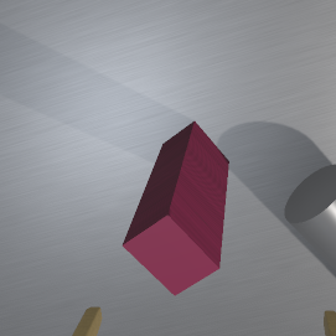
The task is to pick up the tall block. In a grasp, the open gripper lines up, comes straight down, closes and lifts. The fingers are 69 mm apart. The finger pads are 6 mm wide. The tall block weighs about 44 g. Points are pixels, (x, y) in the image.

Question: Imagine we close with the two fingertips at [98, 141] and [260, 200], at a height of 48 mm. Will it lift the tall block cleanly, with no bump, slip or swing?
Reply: No.
